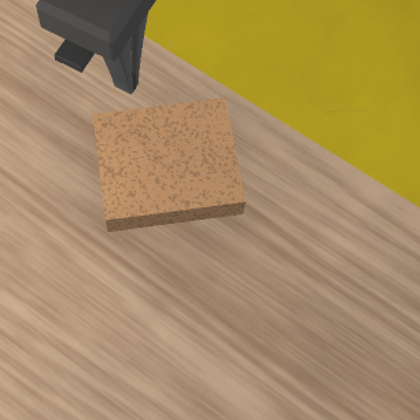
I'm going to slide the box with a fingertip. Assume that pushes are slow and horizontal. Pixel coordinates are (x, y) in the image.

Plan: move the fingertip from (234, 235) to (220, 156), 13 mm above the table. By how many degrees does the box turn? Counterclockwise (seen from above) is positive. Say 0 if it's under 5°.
31
